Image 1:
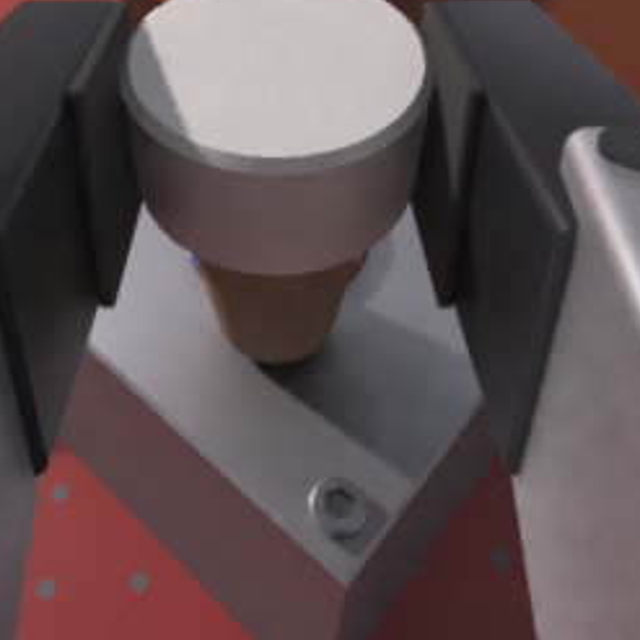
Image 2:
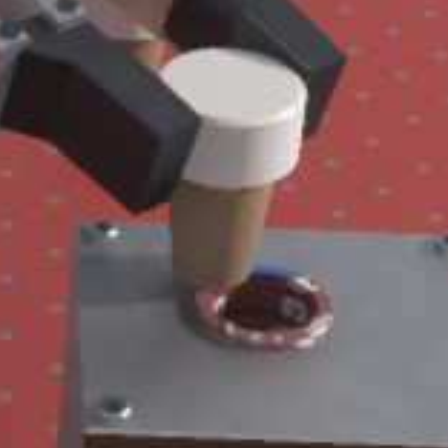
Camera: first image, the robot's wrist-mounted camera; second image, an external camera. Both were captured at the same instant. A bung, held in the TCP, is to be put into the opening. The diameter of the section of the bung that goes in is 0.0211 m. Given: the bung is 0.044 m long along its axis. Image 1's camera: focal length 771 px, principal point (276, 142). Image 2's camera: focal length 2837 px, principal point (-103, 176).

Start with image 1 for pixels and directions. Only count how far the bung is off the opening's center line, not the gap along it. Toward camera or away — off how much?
15.4 mm toward the camera.
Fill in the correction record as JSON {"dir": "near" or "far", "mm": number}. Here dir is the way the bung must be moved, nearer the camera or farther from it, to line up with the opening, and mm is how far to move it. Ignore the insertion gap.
{"dir": "far", "mm": 15.4}
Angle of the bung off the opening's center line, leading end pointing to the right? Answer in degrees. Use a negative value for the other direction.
0
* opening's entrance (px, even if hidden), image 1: (277, 220)
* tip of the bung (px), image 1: (276, 309)
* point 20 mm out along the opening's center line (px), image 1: (277, 123)
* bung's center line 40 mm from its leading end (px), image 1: (276, 82)
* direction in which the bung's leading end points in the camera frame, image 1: [0.00, 0.71, 0.71]
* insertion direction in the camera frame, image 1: [0.00, 0.71, 0.71]
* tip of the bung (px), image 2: (210, 267)
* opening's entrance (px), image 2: (264, 302)
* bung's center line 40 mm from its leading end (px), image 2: (228, 100)
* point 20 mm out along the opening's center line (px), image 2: (274, 219)
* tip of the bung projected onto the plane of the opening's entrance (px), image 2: (210, 267)
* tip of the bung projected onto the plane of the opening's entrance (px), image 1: (276, 309)
